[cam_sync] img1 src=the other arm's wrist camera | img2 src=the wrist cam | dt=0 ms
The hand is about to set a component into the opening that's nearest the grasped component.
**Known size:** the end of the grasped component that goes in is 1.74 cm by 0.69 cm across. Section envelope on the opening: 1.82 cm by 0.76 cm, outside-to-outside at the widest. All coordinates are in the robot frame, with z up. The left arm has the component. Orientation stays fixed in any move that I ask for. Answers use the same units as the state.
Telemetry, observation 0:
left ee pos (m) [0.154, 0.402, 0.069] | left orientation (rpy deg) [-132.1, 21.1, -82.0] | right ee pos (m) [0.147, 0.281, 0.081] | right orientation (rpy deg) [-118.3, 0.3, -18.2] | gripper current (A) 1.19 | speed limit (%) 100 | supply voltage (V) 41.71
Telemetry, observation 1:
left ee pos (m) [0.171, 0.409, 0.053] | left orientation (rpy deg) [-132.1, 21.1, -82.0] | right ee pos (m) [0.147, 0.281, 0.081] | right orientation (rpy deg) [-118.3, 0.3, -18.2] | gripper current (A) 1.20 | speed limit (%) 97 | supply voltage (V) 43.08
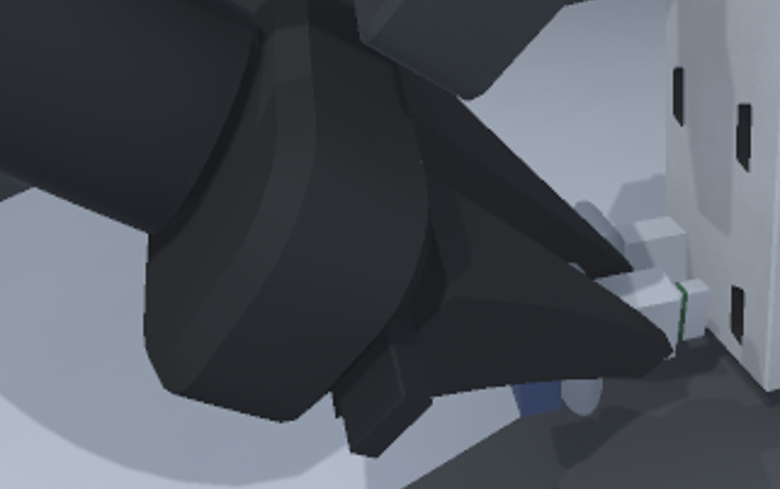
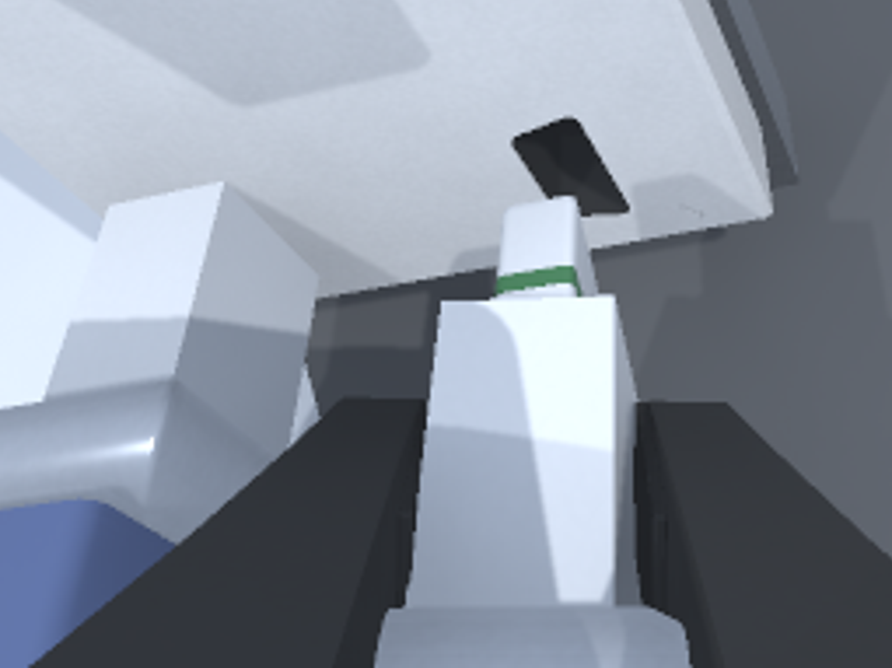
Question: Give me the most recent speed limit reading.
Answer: 97%
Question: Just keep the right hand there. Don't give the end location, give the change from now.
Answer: [0.000, 0.000, 0.000]
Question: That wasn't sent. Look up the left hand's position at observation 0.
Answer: [0.154, 0.402, 0.069]
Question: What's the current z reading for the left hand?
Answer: 0.053
